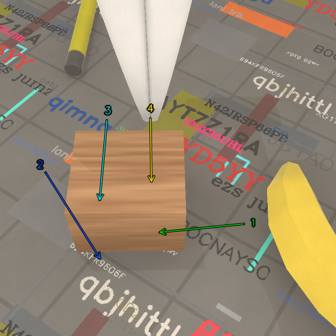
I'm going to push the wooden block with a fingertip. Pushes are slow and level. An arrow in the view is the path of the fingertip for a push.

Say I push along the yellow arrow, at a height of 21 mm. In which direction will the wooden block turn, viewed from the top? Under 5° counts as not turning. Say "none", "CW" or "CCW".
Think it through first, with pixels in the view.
The push goes from [150, 118] to [151, 181].
In the view, it goes mostly down.
The center of mass is at [130, 191].
The push's line passes right of the center of mass.
Pushing down, right of the center of mass, turns it clockwise.
Answer: CW
